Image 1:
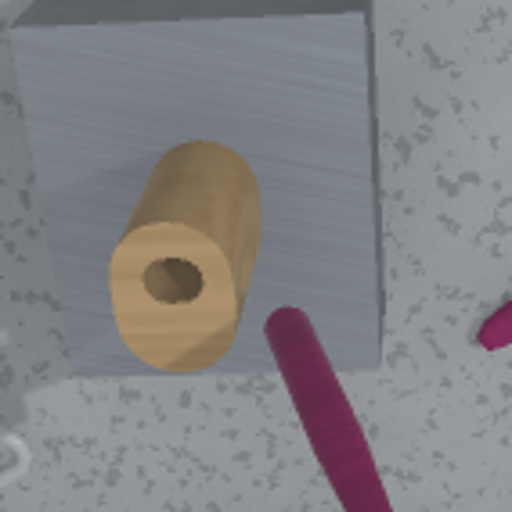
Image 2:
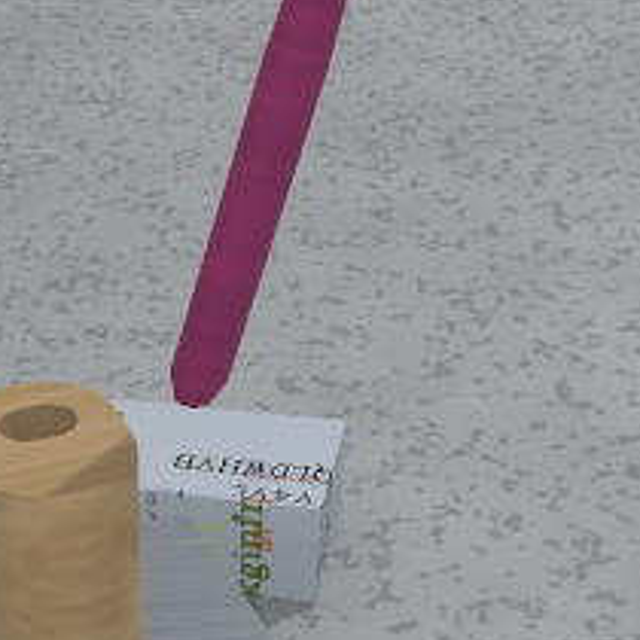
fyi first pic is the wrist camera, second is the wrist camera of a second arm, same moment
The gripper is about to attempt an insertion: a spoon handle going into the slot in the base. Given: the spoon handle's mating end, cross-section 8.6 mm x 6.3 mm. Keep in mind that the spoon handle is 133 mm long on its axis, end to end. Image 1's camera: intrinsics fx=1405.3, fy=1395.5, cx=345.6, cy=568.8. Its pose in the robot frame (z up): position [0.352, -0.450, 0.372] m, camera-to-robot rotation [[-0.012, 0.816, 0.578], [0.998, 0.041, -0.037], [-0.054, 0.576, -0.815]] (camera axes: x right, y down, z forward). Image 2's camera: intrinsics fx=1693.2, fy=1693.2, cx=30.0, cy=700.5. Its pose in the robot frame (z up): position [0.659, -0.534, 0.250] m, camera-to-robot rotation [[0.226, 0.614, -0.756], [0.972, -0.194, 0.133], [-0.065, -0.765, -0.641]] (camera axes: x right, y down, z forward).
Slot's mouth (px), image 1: (173, 281)
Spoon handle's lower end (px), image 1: (282, 316)
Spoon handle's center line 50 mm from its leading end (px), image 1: (344, 454)
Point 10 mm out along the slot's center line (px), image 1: (164, 303)
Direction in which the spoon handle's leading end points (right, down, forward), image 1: [-0.23, -0.58, 0.78]
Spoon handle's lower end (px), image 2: (191, 400)
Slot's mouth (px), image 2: (37, 422)
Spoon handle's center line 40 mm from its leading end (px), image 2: (280, 112)
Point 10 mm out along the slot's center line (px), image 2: (32, 357)
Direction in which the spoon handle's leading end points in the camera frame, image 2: [-0.22, 0.78, 0.59]
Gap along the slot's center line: 2.4 mm
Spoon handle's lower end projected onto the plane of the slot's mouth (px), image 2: (191, 416)
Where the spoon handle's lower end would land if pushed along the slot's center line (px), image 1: (283, 311)
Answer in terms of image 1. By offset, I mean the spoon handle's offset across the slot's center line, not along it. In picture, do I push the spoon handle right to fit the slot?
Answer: No
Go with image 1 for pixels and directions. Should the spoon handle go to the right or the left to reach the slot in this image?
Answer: The left
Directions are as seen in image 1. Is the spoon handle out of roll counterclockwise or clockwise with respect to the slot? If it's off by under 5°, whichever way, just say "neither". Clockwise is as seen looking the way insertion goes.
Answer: Counterclockwise
